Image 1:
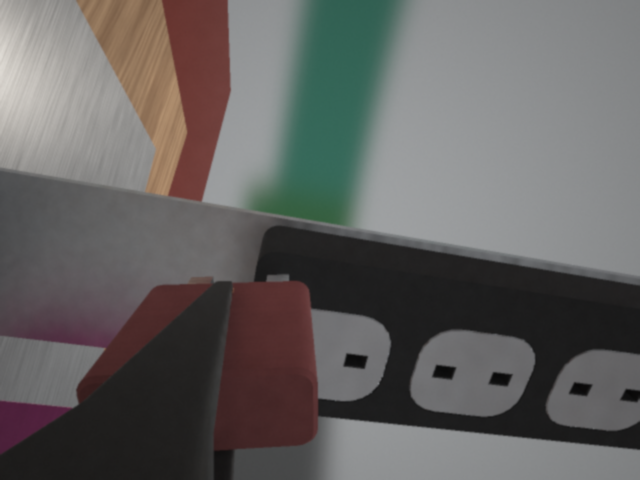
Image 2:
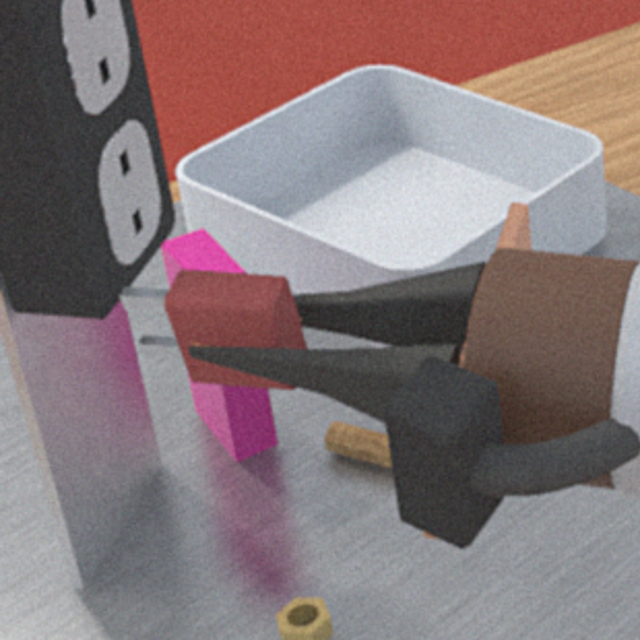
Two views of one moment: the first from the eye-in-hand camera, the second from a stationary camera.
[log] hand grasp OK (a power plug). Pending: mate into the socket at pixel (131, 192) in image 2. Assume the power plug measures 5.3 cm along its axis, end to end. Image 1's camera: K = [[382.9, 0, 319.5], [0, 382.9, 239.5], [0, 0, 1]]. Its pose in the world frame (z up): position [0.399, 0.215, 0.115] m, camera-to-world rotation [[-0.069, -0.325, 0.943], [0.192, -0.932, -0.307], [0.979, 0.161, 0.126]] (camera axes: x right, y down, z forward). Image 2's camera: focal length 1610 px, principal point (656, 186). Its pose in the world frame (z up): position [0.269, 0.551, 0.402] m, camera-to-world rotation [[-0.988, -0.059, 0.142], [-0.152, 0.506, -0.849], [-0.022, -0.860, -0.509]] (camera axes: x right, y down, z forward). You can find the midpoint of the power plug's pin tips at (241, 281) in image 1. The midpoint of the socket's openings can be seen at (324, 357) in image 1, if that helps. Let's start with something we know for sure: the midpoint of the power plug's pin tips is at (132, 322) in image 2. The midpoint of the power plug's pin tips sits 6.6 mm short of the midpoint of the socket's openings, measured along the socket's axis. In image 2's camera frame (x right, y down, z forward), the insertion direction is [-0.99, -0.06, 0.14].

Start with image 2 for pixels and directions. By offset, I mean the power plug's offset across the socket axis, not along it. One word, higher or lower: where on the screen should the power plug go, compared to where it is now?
higher

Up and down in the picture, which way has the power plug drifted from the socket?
Down

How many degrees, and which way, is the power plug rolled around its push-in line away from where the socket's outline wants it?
11.1° counterclockwise.

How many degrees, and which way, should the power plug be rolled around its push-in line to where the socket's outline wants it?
11.1° clockwise.

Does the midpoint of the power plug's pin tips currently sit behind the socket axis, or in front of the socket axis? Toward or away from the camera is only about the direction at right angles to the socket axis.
in front

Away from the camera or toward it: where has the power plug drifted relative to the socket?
Toward it
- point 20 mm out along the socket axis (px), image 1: (330, 399)
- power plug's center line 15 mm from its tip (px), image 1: (233, 305)
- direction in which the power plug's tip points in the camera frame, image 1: [-0.07, -0.32, 0.94]
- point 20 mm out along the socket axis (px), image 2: (190, 196)
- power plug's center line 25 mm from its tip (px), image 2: (207, 327)
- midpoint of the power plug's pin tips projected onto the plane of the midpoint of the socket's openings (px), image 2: (113, 320)
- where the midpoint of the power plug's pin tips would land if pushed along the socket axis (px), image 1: (243, 272)

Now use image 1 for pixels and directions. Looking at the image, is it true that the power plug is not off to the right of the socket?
Yes
